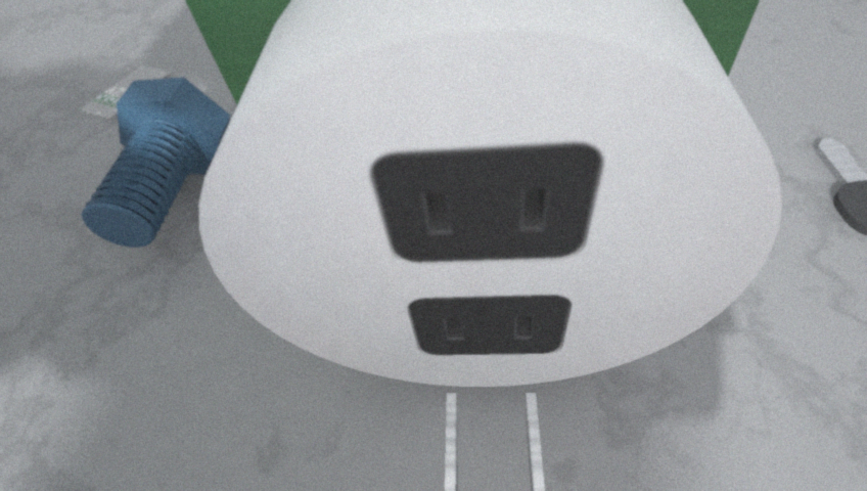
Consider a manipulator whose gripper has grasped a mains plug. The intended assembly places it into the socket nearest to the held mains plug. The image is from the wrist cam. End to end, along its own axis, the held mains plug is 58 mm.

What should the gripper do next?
It's lined up and straight, so guide it straight in.
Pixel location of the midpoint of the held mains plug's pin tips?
(490, 397)
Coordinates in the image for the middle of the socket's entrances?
(488, 329)
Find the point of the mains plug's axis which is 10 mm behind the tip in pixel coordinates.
(493, 461)
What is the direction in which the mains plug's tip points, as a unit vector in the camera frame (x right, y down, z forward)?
[0.03, -0.79, 0.61]
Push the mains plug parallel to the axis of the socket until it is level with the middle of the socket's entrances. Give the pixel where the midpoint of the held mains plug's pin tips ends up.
(488, 327)
